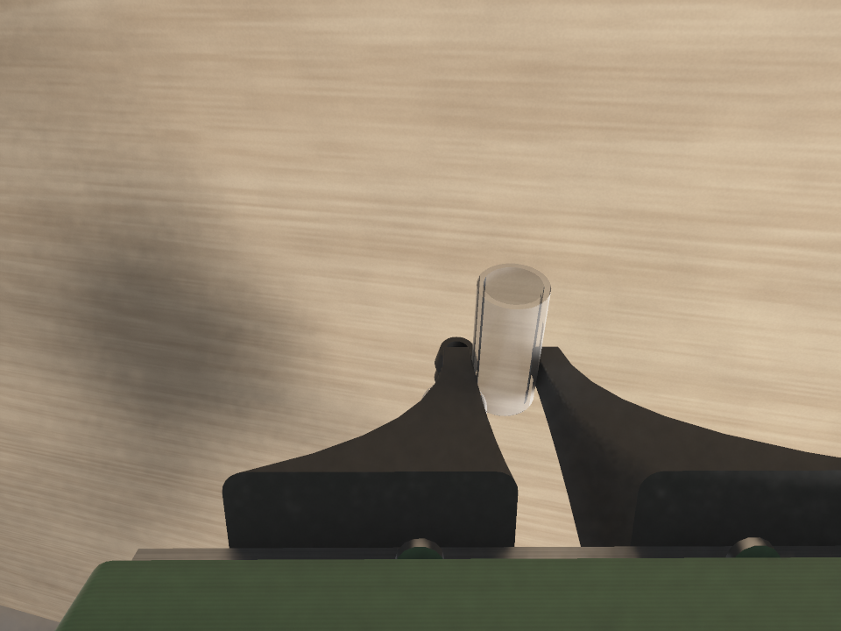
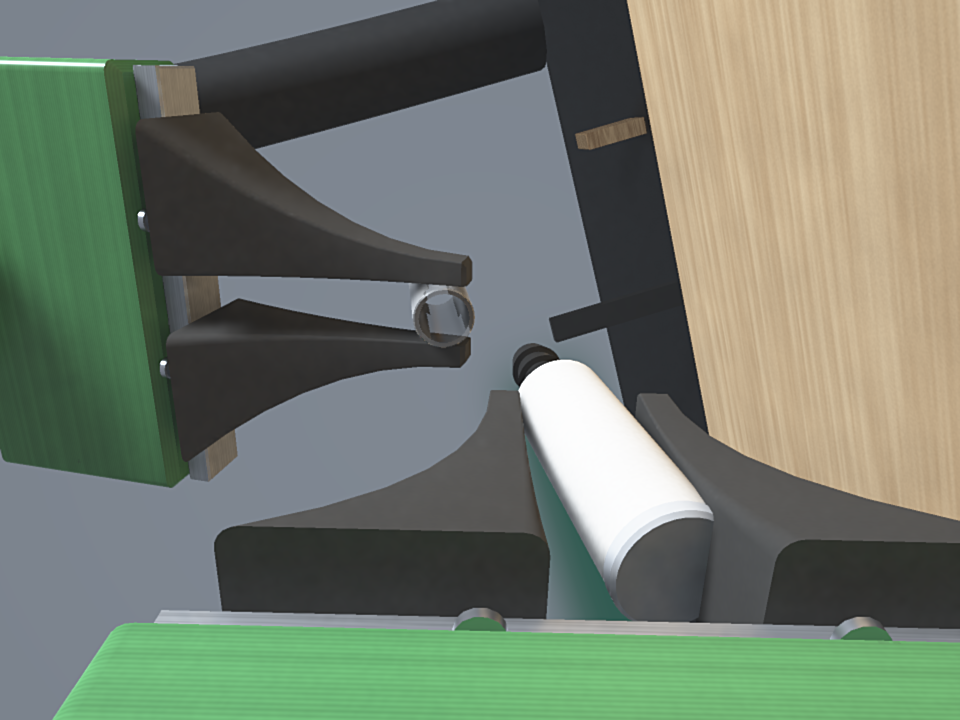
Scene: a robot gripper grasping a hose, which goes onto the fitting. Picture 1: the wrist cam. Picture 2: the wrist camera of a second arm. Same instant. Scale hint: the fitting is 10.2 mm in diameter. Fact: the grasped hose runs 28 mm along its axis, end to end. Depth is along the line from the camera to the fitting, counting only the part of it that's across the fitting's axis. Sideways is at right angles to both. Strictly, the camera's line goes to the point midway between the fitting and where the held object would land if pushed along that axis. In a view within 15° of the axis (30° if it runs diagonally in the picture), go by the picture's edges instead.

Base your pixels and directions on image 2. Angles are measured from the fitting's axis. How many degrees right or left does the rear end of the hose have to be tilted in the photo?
3° left.

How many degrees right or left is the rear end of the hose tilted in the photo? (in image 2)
3° right.

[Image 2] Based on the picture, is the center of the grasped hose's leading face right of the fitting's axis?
no

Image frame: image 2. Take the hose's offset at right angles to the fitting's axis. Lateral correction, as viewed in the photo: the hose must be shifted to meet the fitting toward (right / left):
Right

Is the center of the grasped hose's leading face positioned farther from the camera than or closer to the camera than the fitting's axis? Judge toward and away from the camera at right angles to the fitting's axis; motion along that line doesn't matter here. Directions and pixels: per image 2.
closer

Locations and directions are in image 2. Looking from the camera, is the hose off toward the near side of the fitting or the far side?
Near side

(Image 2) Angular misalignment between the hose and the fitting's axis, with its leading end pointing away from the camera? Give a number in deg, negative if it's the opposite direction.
-2

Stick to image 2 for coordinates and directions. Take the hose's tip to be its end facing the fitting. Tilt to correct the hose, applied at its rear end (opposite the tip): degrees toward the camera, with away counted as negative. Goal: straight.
2°
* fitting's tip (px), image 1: (457, 349)
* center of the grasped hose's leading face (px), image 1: (501, 392)
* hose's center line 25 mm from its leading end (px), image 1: (512, 297)
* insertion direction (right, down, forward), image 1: [0.00, 0.71, 0.71]
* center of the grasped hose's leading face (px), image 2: (444, 318)
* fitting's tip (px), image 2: (530, 360)
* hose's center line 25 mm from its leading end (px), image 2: (436, 286)
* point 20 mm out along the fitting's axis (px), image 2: (509, 329)
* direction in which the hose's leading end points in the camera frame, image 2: [0.12, 0.36, -0.93]
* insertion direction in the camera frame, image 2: [0.19, 0.36, -0.91]
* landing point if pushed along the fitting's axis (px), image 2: (448, 328)
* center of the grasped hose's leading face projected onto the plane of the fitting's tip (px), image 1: (498, 410)
